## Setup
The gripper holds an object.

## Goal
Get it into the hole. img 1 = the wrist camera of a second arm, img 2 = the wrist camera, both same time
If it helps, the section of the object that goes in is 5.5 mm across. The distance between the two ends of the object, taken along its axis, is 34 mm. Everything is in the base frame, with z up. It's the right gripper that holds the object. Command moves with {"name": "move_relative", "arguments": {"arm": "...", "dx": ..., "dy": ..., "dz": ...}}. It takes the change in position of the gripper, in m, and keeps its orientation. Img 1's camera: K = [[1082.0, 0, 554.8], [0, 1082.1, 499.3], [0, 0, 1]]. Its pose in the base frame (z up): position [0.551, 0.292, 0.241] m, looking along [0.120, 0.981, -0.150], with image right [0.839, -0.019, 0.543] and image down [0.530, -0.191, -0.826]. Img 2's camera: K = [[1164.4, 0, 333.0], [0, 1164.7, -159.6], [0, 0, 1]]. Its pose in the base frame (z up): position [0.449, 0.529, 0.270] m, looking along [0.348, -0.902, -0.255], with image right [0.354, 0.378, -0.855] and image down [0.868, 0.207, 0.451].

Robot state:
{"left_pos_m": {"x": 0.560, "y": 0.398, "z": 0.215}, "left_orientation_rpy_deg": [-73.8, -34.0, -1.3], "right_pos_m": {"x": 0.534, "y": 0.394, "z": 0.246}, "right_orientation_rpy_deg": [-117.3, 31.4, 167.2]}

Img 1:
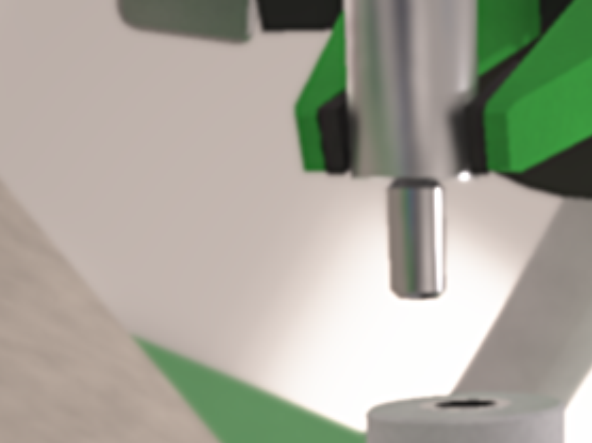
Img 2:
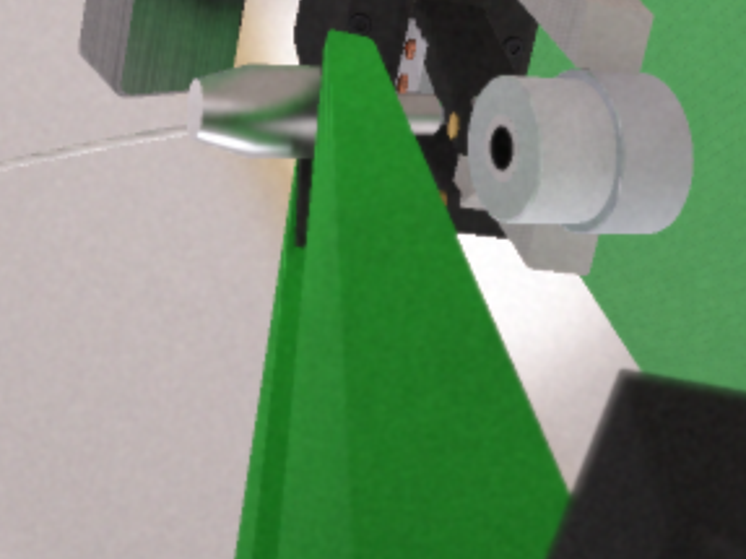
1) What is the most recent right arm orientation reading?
[-117.3, 31.4, 167.2]

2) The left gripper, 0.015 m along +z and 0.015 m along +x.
{"name": "move_relative", "arguments": {"arm": "left", "dx": 0.015, "dy": 0.000, "dz": 0.015}}
